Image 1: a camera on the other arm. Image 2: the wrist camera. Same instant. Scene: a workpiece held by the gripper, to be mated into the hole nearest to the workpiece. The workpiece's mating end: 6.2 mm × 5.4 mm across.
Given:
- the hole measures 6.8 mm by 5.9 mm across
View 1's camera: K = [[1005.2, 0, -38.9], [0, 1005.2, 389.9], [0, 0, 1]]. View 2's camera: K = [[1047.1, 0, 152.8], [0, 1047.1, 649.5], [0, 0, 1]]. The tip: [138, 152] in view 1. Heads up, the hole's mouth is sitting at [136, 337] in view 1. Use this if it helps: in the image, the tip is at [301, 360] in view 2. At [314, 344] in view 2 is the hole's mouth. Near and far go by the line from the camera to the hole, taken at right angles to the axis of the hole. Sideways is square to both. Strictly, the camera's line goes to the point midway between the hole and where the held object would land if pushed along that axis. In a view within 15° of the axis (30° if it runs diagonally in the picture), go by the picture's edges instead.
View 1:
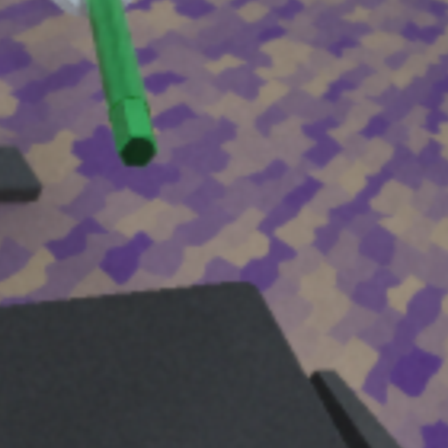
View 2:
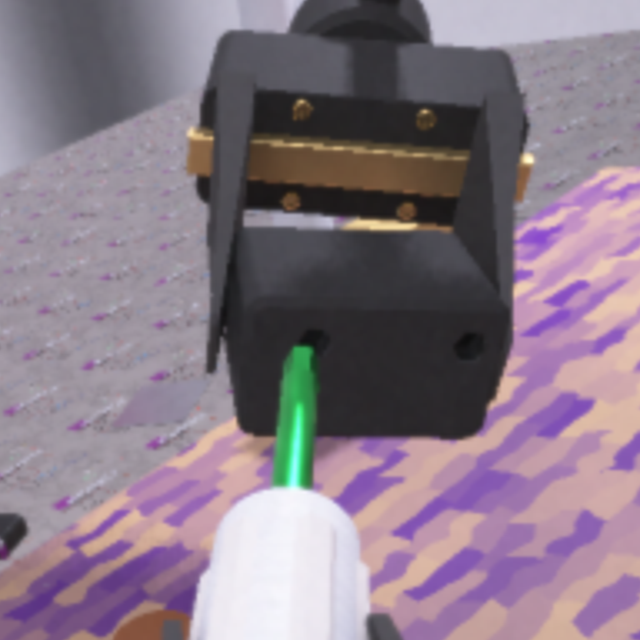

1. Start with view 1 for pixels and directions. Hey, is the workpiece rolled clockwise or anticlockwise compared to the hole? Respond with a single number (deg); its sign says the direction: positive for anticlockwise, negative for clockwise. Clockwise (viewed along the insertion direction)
3
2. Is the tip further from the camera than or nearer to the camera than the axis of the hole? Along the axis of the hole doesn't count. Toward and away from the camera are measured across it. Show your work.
View 1: tip at [138, 152], hole at [136, 337]
View 2: tip at [301, 360], hole at [314, 344]
Let g be the gap along the axis, d the offset away from view 1's camera, and s the offset to the right in view 1
s ≈ 10.2 mm
In view 1 it looks 24.3 mm out along the axis: 0.73 g - 0.68 d + 0.04 s = 24.3
In view 2 it looks 1.8 mm out along the axis: 0.42 g + 0.59 d - 0.69 s = 1.8
Solving: g = 28.1 mm, d = -5.0 mm
=> Nearer
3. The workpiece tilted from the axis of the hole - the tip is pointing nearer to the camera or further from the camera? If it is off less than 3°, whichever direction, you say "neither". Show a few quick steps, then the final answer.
Tip at [138, 152]
30 mm back along its center line: [114, 50]
If it were straight, that would be at [87, 50]
The difference has a component of 12.1 px further from the camera
At about 5.37 px/mm, that's 12.1 / 5.37 = 2.3 mm
Its tail end leans asin(2.3 / 30) = 4° that way, so its tip points nearer to the camera
=> Nearer
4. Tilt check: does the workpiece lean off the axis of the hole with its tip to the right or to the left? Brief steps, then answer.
Tip at [138, 152]
30 mm back along its center line: [114, 50]
If it were straight, that would be at [87, 50]
The difference has a component of 25.6 px to the right
At about 6.36 px/mm, that's 25.6 / 6.36 = 4.0 mm
Its tail end leans asin(4.0 / 30) = 8° that way, so its tip points to the left
=> Left
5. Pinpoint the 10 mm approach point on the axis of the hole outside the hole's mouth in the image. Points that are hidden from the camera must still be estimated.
[116, 287]
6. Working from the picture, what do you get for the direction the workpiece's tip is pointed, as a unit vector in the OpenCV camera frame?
[0.00, 0.72, -0.70]
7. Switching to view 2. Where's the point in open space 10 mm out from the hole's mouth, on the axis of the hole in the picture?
[320, 365]
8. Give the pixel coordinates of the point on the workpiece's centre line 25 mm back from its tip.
[296, 424]
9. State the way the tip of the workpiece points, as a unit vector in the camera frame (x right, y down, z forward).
[0.14, -0.63, 0.76]
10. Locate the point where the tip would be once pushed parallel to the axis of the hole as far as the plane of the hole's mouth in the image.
[285, 302]
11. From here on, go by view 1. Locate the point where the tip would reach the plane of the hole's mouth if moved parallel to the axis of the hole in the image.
[201, 279]
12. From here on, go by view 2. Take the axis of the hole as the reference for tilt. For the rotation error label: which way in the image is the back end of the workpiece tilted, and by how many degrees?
Left, 8°
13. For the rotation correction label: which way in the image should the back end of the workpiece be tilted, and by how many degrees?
Right, 8°
